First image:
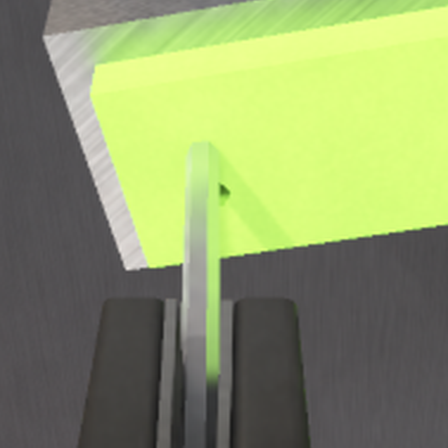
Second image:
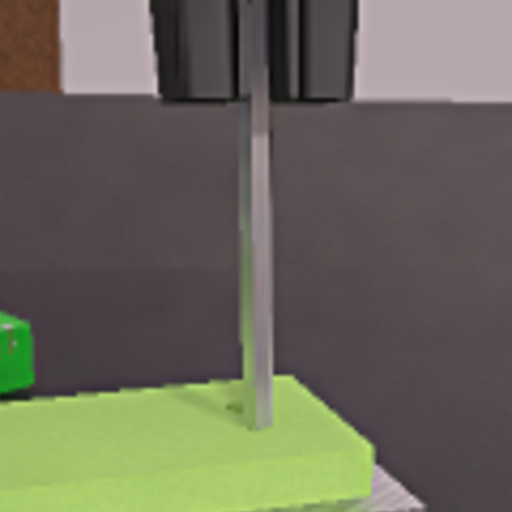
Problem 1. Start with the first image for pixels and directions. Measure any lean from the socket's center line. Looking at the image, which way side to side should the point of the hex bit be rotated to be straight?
Right
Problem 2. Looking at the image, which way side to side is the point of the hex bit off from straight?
Left
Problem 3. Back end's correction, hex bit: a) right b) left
b
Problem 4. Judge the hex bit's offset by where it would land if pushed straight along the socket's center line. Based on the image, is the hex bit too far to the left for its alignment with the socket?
Yes
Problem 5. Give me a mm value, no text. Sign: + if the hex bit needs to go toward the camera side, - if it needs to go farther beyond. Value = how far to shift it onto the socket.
-5.2
